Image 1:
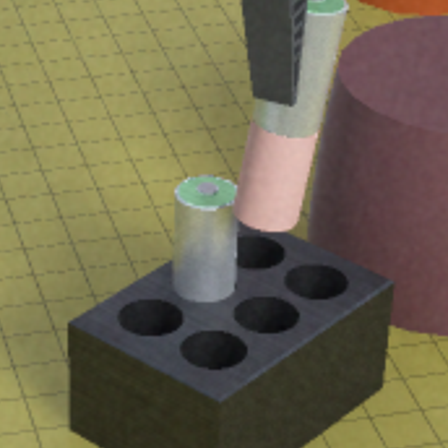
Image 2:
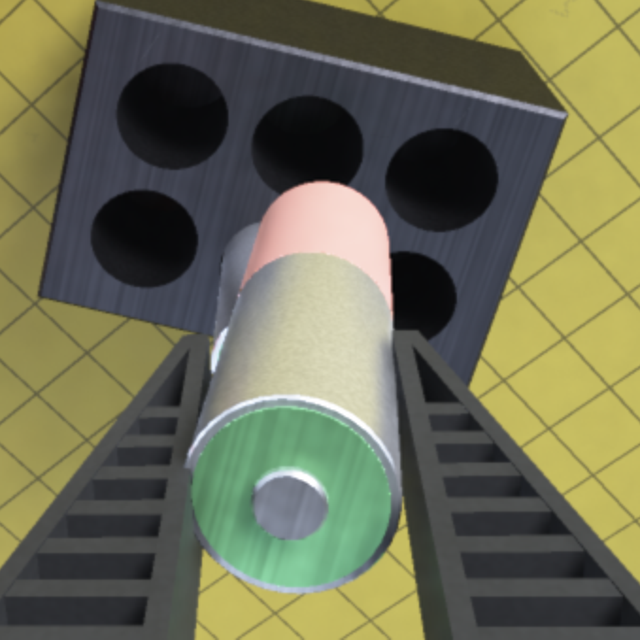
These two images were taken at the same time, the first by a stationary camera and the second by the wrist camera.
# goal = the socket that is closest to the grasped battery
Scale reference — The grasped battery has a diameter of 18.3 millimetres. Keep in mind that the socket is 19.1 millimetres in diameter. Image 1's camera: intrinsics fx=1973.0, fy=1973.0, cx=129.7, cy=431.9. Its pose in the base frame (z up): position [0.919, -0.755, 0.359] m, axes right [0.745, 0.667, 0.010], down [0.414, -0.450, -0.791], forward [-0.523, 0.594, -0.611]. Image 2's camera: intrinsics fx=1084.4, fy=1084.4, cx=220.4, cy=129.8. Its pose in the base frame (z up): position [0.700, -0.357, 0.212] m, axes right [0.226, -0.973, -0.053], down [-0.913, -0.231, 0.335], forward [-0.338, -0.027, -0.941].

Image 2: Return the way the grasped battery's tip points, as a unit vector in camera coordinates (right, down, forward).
[0.13, -0.22, 0.97]

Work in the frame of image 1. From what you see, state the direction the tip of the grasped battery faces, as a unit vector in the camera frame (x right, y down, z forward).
[-0.15, 0.79, 0.59]

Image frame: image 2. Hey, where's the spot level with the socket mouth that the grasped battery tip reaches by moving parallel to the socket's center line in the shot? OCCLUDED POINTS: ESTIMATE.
(315, 158)

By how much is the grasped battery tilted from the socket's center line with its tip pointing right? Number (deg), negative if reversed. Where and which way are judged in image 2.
4

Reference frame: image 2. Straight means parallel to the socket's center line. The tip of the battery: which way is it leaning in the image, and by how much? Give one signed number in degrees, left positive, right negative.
-4°

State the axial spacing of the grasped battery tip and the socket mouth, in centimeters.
3.4 cm

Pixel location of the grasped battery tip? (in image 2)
(322, 244)

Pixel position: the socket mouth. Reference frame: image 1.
(266, 314)

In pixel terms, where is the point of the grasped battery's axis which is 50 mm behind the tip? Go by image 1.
(301, 51)

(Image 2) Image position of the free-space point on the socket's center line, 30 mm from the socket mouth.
(311, 222)

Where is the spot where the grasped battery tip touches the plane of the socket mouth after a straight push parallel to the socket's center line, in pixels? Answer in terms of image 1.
(259, 315)

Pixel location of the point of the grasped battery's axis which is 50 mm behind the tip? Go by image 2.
(301, 413)

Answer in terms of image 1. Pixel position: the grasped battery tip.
(265, 215)

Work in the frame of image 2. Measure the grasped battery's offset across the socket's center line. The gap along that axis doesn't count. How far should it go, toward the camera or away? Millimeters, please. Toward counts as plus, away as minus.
+2 mm

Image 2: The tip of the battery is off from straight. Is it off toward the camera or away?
away

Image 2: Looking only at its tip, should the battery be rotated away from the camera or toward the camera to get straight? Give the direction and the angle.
Toward the camera, 7°

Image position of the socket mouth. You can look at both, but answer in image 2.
(307, 149)

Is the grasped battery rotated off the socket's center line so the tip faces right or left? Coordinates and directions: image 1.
left

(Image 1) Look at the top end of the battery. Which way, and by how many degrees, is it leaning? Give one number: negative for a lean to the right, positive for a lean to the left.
-8°
